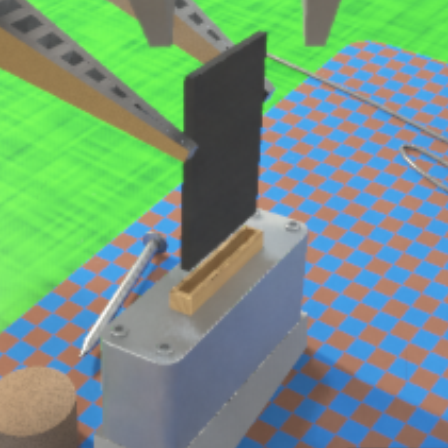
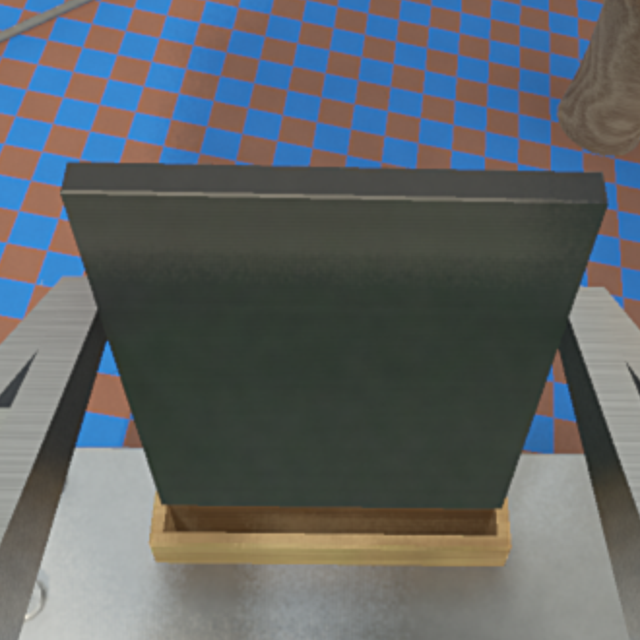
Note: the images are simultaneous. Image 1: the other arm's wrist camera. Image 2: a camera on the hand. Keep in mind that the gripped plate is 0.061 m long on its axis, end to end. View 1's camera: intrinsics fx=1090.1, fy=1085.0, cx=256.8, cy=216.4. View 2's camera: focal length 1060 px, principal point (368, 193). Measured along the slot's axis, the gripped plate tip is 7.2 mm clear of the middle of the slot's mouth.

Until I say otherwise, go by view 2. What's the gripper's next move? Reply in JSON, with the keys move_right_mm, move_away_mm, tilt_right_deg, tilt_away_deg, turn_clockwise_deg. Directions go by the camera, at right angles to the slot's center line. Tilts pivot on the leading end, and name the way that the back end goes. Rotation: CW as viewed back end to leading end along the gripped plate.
{"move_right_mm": -0.1, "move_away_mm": -0.1, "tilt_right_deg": 0, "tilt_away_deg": 0, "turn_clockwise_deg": 0}
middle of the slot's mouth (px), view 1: (219, 259)
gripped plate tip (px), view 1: (220, 239)
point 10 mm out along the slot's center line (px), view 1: (220, 231)
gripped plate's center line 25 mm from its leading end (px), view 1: (223, 168)
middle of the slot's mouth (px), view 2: (331, 518)
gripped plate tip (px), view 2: (332, 495)
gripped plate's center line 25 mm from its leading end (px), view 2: (333, 401)
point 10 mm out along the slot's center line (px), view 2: (332, 487)
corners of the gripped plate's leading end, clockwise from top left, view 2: (164, 481), (499, 485), (501, 509), (161, 505)
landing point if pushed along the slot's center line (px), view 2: (332, 517)
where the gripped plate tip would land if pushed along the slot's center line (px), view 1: (219, 259)
